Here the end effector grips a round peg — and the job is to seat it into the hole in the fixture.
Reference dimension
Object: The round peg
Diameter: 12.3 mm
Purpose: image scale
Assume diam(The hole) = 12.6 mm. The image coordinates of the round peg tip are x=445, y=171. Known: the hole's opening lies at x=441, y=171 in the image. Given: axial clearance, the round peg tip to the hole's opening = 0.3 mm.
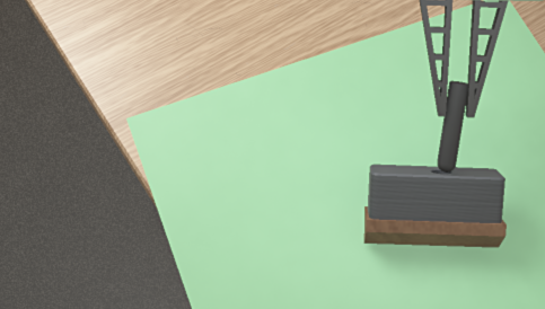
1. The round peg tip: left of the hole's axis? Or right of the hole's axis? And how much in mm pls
Right, 2.5 mm
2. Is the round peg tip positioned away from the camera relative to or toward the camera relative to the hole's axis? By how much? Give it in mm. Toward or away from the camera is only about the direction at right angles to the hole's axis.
Can't tell exactly from this view: somewhere between 5.0 mm toward and 10.0 mm away. A closer look or another angle would help.
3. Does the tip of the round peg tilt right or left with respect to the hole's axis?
Left
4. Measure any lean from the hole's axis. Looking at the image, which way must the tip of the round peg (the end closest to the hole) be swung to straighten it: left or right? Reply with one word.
right
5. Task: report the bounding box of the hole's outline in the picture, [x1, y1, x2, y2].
[431, 169, 451, 173]
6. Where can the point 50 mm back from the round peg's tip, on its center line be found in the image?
x=457, y=94
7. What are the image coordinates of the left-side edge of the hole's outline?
x=431, y=171
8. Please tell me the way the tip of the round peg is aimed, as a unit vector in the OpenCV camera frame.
[-0.13, 0.97, 0.21]
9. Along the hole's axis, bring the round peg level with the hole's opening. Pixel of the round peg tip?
x=445, y=172
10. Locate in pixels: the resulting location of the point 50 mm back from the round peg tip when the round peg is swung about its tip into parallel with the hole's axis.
x=450, y=93
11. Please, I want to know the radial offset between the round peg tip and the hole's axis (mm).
2.6 mm
